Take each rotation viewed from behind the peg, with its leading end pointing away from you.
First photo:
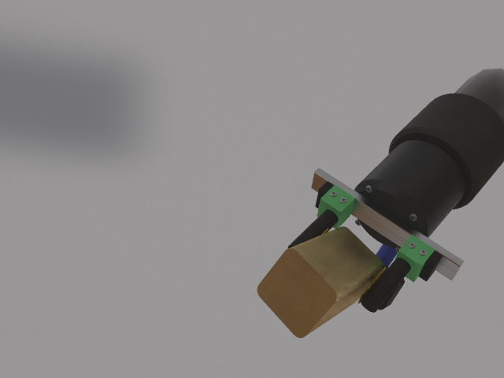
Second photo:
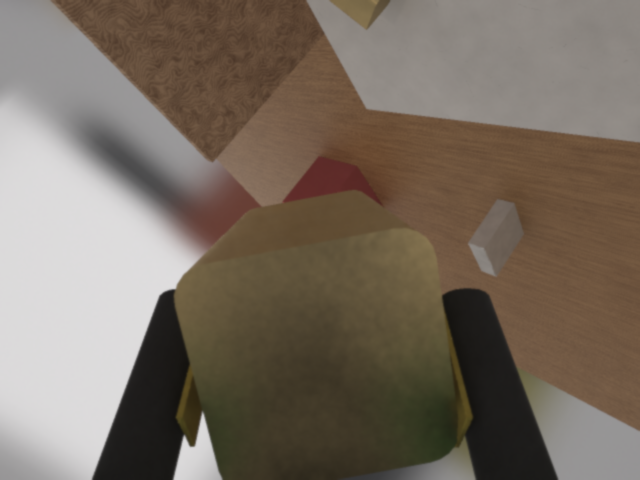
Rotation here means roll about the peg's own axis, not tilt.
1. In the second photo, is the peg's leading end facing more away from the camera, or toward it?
away

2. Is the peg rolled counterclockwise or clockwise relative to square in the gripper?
counterclockwise
